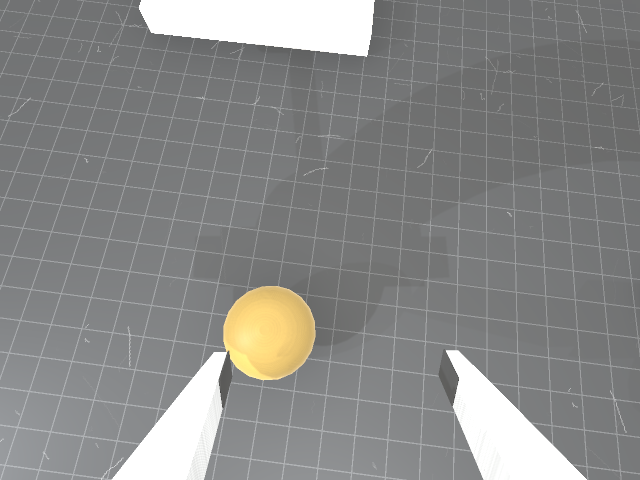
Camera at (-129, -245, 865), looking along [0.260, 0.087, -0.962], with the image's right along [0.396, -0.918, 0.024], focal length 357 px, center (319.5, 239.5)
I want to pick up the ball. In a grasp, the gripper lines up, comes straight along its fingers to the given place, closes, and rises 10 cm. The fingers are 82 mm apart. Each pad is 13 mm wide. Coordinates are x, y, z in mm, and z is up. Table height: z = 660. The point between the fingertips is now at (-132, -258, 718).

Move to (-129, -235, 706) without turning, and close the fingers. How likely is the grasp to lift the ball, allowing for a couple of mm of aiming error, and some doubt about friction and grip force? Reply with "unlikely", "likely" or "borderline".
unlikely
